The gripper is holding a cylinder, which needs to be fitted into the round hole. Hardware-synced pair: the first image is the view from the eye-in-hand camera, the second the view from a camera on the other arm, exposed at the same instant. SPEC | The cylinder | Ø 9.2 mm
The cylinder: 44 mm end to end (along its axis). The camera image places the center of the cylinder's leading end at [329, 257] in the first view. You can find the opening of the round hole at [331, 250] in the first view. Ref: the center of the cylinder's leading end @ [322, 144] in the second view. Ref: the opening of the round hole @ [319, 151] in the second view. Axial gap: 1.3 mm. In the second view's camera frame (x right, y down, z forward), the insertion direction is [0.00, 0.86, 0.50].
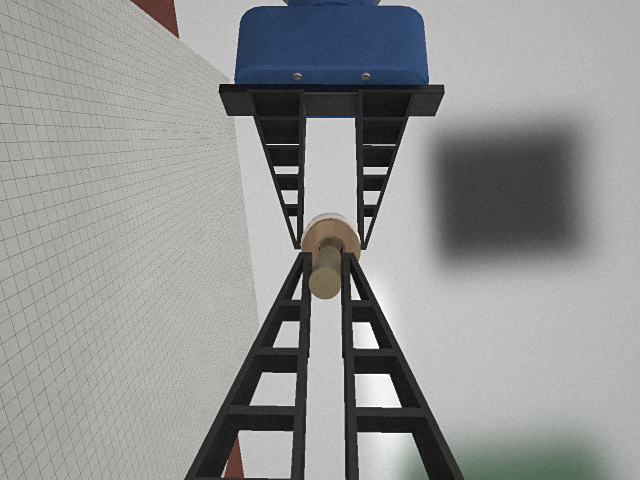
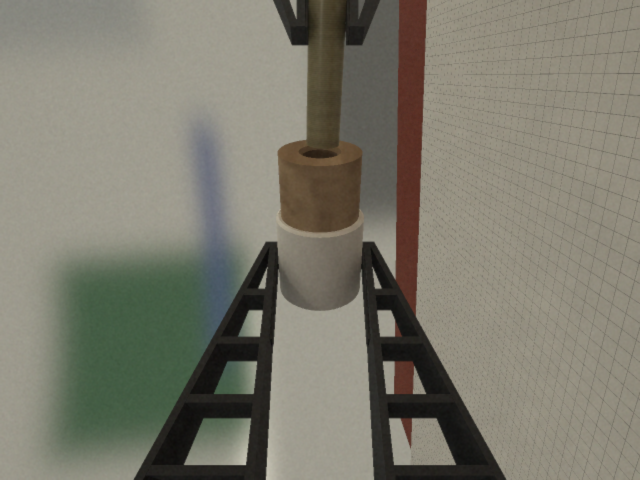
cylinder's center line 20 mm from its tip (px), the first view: [327, 267]
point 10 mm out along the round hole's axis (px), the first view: [331, 254]
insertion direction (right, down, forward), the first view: [0.02, -0.11, 0.99]
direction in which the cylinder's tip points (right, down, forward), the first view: [0.05, -0.13, 0.99]
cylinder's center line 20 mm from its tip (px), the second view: [325, 66]
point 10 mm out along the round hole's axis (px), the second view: [319, 114]
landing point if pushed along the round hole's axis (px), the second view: [322, 148]
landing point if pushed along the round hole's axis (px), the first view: [329, 256]
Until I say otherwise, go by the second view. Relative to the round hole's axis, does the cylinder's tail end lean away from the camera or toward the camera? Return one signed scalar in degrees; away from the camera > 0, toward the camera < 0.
1.3
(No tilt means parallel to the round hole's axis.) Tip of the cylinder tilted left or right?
Left
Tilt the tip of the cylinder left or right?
Right
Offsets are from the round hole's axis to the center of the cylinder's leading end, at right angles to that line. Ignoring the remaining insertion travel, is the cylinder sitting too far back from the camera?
Yes.
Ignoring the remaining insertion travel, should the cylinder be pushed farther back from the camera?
No.
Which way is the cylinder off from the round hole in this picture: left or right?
right
